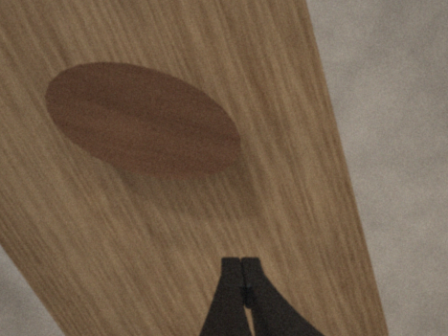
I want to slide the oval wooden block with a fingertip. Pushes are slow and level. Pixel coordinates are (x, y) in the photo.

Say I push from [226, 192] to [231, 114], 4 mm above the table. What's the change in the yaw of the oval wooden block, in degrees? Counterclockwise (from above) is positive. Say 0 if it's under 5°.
31
